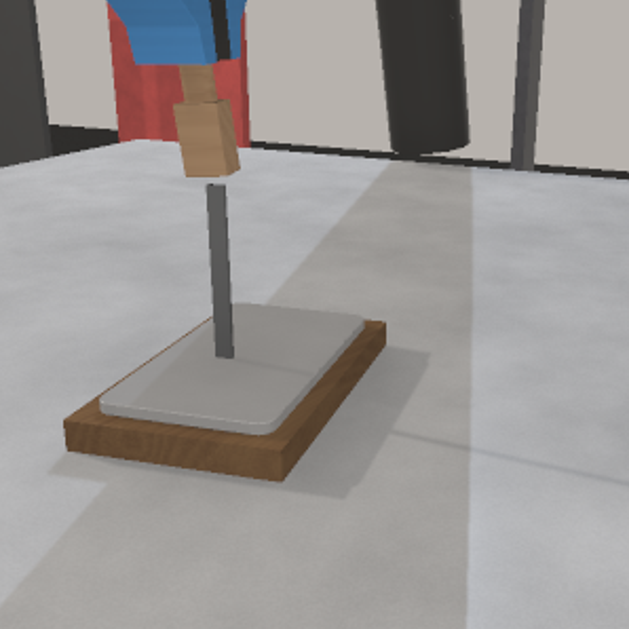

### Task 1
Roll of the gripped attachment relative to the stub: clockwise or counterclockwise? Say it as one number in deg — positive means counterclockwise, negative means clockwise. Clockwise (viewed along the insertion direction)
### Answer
1

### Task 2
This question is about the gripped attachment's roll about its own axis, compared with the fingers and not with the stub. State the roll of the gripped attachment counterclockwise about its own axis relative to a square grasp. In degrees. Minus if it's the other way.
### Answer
0

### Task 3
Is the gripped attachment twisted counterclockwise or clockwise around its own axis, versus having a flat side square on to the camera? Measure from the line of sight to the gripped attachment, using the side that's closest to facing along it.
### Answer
Clockwise

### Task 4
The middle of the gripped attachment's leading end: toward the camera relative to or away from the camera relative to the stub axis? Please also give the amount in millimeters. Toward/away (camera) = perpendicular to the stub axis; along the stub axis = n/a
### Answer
Unclear from this view: somewhere between 10.0 mm toward and 4.0 mm away. I'd look again from closer, or from another side.
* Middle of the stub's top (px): (215, 184)
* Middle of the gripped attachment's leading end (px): (213, 173)
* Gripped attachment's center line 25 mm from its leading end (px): (199, 87)
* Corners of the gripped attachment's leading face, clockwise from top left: (184, 177), (200, 170), (241, 169), (227, 176)
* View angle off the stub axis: 79 degrees
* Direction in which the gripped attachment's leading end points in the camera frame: [0.06, 0.94, 0.34]
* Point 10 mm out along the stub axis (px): (214, 151)
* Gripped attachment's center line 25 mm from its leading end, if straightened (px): (208, 87)
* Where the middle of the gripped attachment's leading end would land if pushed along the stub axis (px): (214, 184)
